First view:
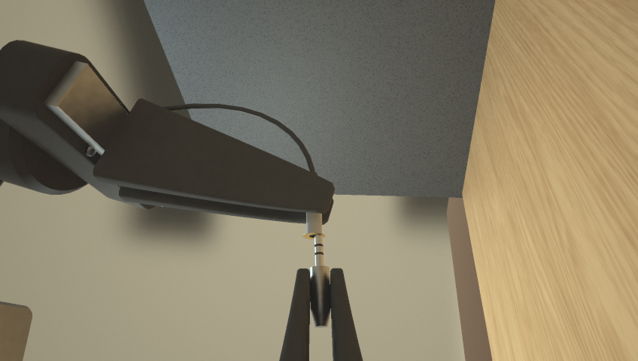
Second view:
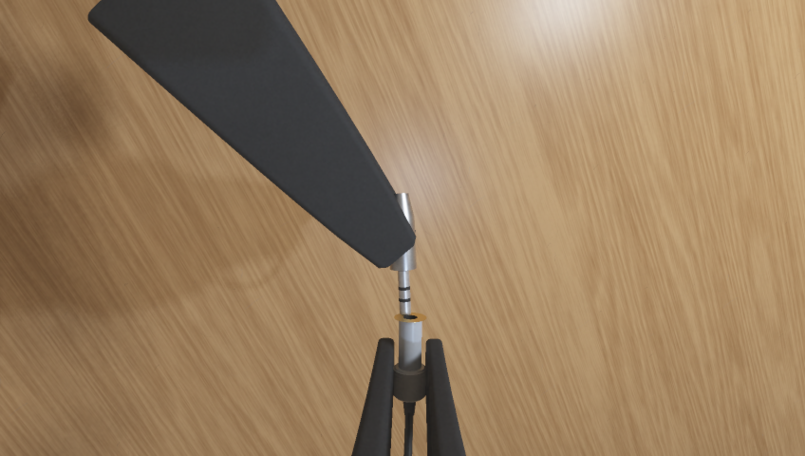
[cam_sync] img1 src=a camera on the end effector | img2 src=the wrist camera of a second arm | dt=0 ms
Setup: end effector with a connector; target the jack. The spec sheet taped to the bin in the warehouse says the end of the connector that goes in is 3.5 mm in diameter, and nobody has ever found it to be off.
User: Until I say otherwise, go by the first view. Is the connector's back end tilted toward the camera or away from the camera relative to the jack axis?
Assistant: Toward

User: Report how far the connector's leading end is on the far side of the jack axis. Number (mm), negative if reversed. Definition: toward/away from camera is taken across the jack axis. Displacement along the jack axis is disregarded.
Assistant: -1.5

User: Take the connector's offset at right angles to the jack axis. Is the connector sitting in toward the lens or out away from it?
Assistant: in

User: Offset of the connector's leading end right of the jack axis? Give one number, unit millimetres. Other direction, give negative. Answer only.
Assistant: 1.9
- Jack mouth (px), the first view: (314, 236)
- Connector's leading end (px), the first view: (318, 235)
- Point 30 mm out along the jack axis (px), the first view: (314, 310)
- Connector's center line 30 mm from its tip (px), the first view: (320, 309)
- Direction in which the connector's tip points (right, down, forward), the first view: [-0.03, -0.87, 0.49]
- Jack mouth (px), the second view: (410, 317)
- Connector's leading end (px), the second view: (405, 314)
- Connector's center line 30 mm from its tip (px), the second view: (400, 214)
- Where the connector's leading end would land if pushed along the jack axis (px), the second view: (405, 315)
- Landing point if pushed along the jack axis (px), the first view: (318, 235)
